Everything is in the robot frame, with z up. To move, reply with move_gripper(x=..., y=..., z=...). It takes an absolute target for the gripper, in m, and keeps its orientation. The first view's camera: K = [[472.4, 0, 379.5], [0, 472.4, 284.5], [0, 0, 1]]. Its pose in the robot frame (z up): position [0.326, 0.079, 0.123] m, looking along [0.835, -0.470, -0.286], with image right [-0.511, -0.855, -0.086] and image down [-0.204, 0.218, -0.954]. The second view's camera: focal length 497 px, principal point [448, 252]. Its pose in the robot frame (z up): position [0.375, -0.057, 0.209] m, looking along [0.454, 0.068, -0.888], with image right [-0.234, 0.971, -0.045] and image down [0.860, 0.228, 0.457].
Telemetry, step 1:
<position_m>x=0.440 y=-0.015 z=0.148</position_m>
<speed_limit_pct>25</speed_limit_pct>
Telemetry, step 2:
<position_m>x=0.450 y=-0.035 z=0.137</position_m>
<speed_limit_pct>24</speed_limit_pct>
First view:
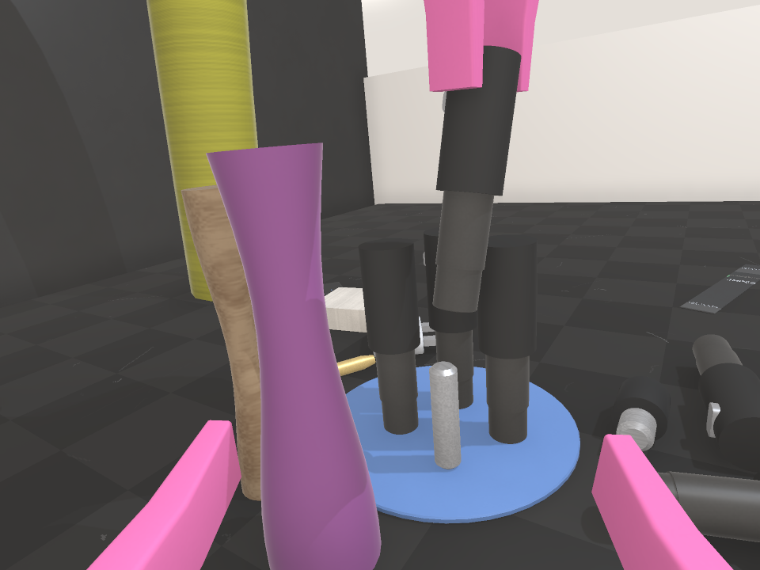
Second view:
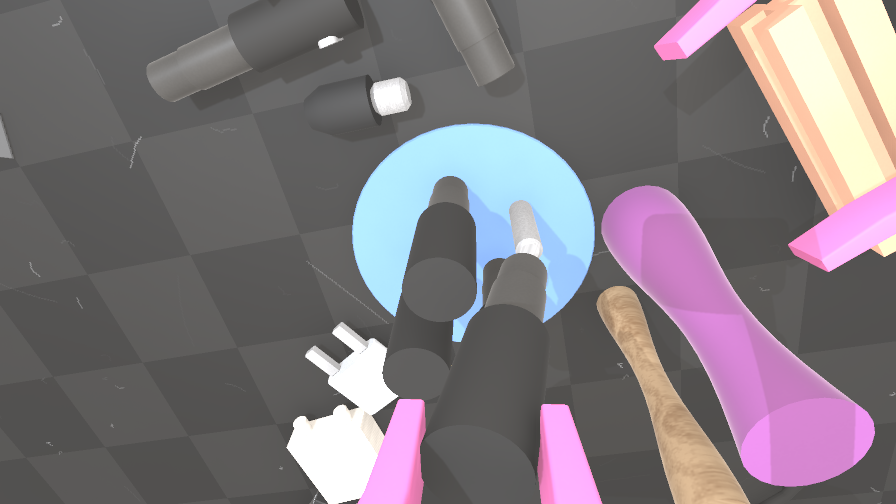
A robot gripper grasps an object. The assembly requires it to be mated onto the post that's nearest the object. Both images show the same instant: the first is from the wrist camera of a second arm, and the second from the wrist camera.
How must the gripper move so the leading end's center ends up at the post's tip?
move_gripper(x=0.452, y=-0.030, z=0.115)
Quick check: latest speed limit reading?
24%
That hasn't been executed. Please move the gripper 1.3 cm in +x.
move_gripper(x=0.463, y=-0.035, z=0.137)
